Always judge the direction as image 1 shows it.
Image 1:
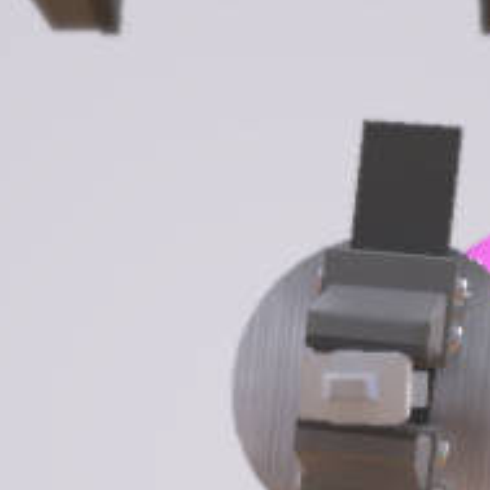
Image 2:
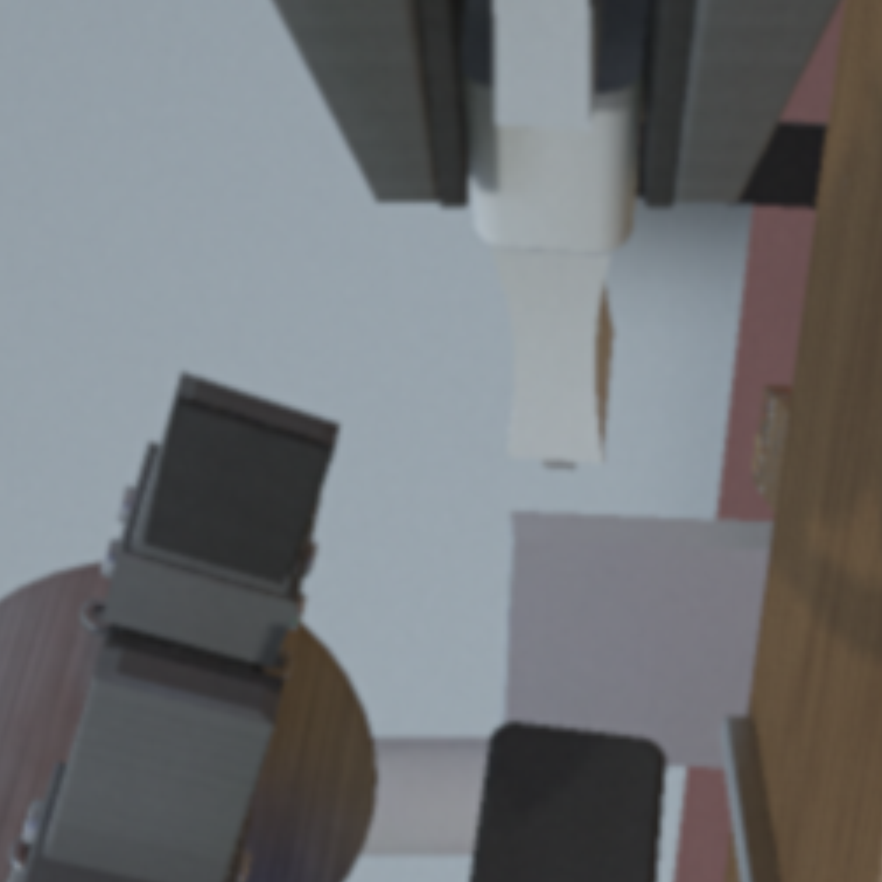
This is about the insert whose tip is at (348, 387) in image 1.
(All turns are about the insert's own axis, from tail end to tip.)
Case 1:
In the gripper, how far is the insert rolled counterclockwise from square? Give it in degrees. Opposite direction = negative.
5
